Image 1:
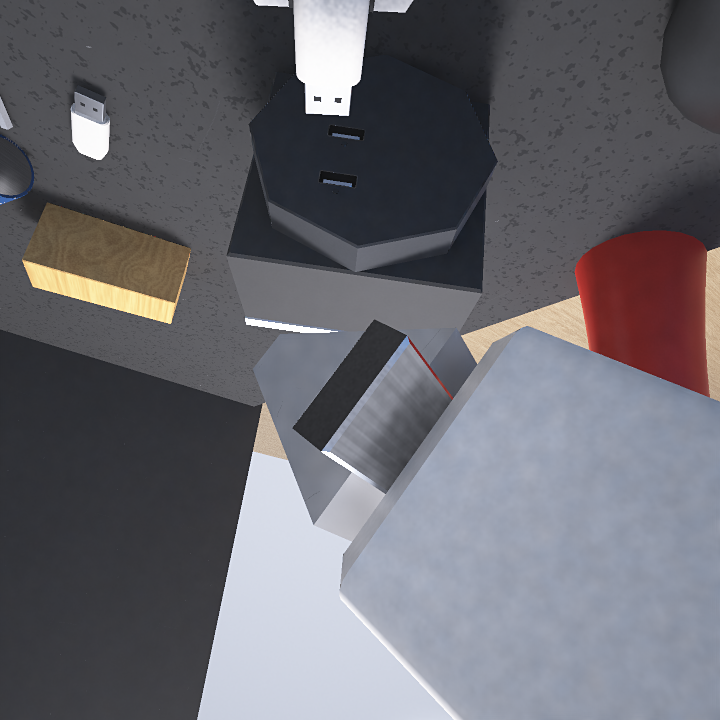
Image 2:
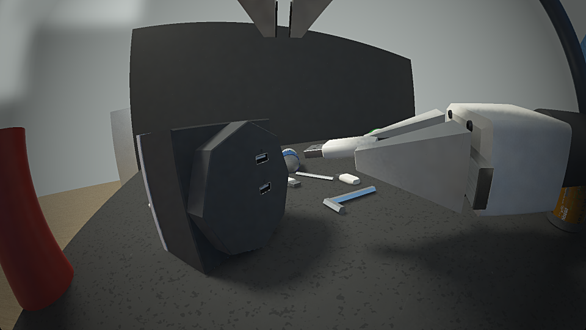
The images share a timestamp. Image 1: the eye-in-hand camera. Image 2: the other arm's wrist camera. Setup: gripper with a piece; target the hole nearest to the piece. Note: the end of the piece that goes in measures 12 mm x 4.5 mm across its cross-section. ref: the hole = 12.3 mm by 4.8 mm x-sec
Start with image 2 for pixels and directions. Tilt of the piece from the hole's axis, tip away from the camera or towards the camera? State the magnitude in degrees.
3.5 deg away
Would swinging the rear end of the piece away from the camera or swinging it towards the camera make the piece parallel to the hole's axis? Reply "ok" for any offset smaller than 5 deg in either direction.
ok
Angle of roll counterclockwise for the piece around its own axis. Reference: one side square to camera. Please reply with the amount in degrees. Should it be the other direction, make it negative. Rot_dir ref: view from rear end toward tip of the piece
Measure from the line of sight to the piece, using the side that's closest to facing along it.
+15.2
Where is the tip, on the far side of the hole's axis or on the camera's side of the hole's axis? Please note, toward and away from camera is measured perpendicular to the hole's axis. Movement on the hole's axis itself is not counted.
Far side
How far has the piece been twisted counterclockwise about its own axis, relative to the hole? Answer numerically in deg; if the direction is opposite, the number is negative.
+8.2
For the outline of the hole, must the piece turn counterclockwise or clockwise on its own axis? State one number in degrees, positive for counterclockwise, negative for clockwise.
-8.2
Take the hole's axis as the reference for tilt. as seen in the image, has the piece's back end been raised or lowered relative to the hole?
it's been raised.
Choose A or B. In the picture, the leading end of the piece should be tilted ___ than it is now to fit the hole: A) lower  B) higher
B
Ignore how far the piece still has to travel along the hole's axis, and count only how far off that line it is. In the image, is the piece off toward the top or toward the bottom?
Top
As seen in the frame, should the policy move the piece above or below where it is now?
Below
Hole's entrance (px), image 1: (338, 179)
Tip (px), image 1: (327, 108)
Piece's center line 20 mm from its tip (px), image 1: (329, 46)
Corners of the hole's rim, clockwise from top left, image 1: (320, 170), (357, 176), (355, 187), (318, 182)
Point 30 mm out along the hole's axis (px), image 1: (340, 104)
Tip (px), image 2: (308, 151)
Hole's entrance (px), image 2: (262, 158)
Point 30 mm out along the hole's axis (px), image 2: (303, 159)
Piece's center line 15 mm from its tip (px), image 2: (332, 149)
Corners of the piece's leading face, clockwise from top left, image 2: (303, 151), (311, 145), (313, 152), (305, 158)
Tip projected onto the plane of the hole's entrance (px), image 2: (264, 151)
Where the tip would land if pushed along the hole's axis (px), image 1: (326, 187)
